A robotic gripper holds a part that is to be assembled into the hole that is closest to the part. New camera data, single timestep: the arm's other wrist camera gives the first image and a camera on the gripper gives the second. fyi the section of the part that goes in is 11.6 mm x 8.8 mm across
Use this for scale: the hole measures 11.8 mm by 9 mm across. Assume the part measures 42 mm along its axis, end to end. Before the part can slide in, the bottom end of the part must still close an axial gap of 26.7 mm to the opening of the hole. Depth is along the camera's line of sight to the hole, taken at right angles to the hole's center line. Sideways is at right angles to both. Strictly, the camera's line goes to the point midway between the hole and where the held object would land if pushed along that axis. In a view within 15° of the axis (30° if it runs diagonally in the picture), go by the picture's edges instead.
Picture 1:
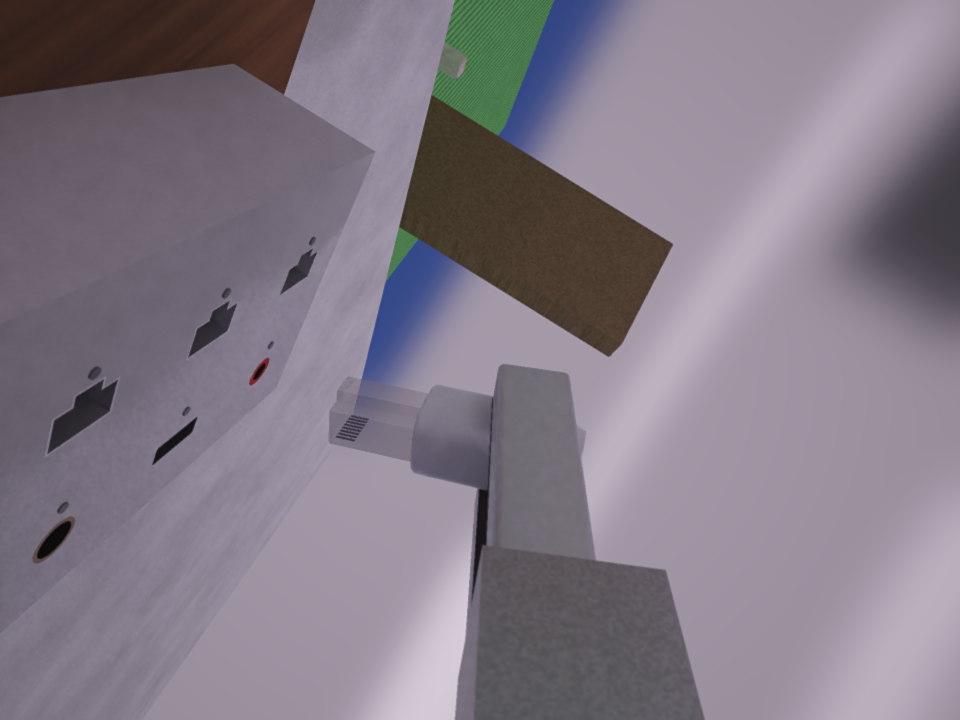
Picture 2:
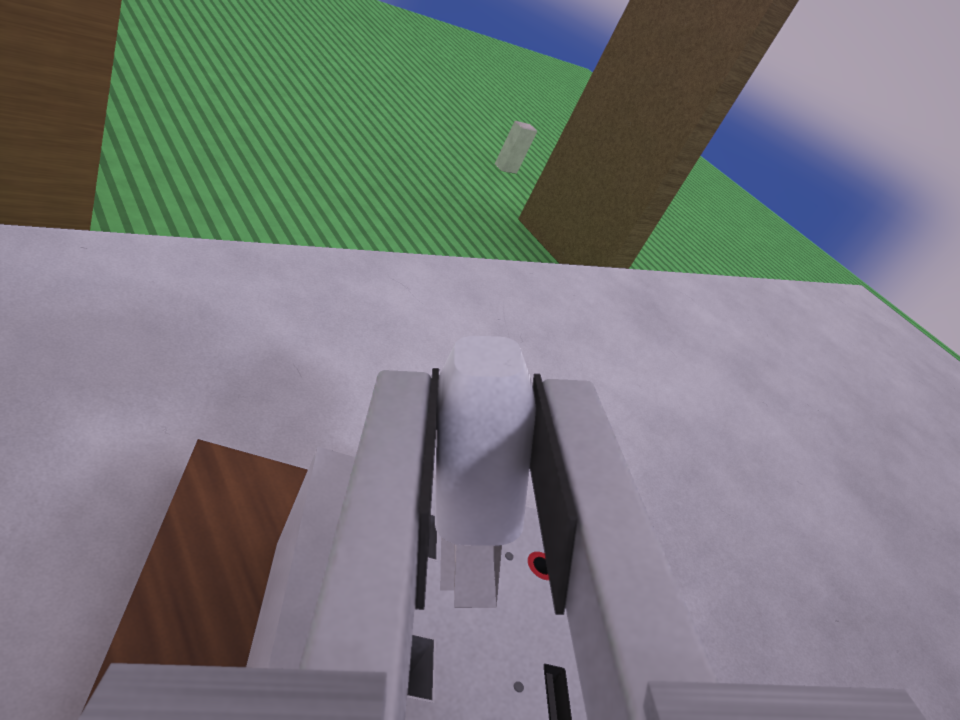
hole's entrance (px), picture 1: (213, 329)
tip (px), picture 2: (474, 579)
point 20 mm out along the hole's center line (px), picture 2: (458, 603)
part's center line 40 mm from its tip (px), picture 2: (487, 371)
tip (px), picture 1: (341, 409)
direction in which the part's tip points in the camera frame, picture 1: [-0.97, -0.20, 0.13]

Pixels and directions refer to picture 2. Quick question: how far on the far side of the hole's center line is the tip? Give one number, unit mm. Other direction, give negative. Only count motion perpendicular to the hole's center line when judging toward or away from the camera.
0
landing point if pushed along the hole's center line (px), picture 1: (213, 329)
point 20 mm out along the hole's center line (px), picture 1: (308, 389)
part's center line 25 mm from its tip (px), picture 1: (479, 439)
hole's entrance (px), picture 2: (415, 665)
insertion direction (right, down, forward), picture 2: [-0.40, 0.74, 0.53]
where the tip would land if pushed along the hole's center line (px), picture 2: (415, 665)
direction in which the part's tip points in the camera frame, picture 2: [-0.05, 0.85, 0.53]

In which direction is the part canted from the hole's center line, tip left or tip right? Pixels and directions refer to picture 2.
right

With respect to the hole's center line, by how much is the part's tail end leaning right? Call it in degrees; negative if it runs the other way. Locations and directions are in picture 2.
-20
